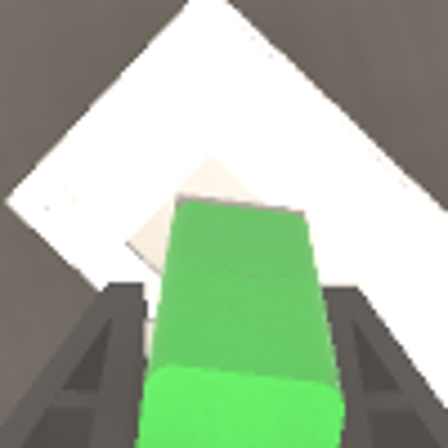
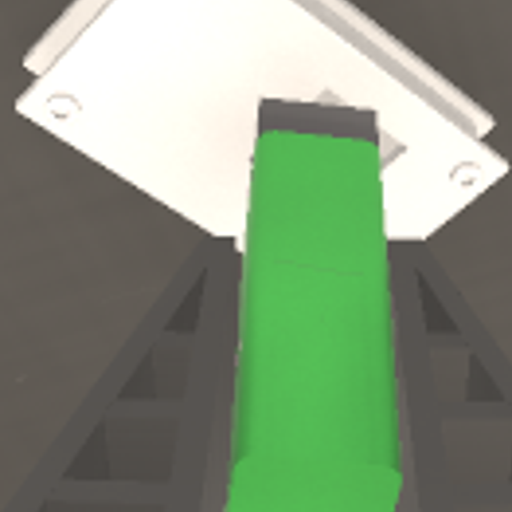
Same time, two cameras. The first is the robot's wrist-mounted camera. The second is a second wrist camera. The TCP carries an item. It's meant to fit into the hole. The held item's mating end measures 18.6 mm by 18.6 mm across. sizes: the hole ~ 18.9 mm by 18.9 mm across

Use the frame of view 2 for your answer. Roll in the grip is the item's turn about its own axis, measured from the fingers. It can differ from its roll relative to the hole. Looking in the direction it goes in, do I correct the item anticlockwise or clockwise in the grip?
anticlockwise
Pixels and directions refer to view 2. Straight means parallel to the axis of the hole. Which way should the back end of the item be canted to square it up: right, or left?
It should be canted right.
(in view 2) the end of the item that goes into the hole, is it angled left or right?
right
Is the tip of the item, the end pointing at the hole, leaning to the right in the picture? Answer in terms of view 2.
Yes
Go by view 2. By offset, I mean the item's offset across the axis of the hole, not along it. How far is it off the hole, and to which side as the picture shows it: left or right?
2.7 mm to the left
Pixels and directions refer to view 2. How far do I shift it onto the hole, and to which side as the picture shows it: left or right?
2.7 mm to the right
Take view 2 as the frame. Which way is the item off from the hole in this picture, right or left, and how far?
Left, 2.7 mm
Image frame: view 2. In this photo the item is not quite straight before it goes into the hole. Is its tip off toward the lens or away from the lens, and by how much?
Away from the lens, 4°
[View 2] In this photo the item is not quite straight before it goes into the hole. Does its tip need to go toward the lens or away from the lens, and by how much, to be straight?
Toward the lens, 4°
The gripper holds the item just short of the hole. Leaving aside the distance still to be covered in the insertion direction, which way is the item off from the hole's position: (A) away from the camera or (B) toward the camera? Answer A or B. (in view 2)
B
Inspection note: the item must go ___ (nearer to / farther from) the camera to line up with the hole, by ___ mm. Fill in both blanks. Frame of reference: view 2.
Farther from, 2.7 mm
